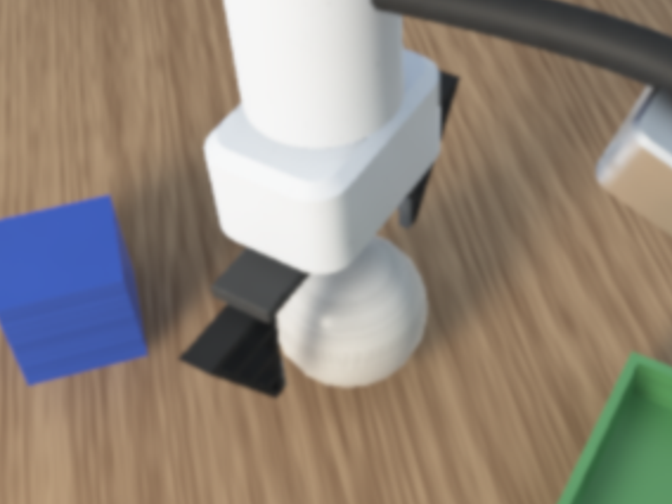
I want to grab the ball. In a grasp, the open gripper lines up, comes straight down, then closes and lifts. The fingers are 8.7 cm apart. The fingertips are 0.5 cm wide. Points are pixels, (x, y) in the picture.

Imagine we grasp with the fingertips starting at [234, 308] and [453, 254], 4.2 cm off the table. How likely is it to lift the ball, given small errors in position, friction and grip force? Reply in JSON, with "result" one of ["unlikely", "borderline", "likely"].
{"result": "borderline"}
